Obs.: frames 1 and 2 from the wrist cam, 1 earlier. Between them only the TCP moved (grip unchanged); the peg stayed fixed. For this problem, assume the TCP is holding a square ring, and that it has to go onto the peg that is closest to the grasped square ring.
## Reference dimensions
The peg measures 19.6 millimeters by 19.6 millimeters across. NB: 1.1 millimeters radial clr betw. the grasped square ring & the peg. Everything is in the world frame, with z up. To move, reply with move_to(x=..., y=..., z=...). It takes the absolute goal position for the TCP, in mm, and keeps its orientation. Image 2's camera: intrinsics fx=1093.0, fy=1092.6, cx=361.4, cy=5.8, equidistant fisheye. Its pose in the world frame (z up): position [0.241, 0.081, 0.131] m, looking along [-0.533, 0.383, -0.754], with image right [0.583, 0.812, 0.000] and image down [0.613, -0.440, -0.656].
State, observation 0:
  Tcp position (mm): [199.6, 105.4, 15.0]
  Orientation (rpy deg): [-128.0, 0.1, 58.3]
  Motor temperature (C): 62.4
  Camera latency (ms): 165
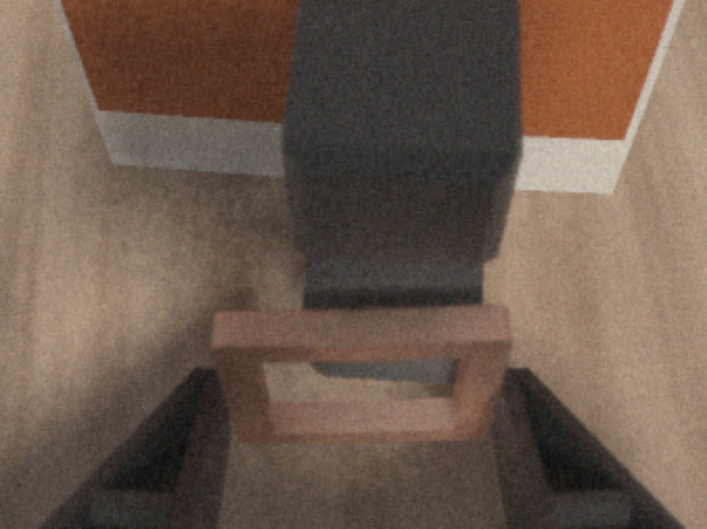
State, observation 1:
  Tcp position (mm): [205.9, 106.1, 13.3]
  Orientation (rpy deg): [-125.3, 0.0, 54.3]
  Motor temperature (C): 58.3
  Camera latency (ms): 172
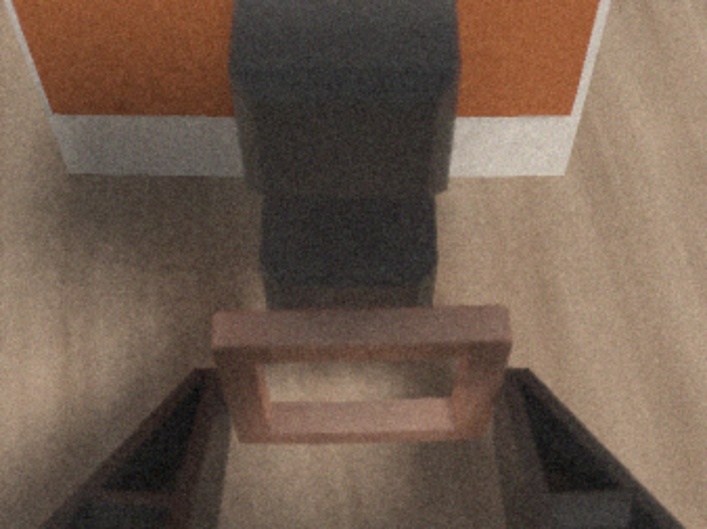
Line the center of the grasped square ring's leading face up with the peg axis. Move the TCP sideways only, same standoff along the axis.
move_to(x=205.1, y=105.0, z=10.9)
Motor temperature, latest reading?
58.3 C
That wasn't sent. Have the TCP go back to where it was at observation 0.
move_to(x=199.6, y=105.4, z=15.0)
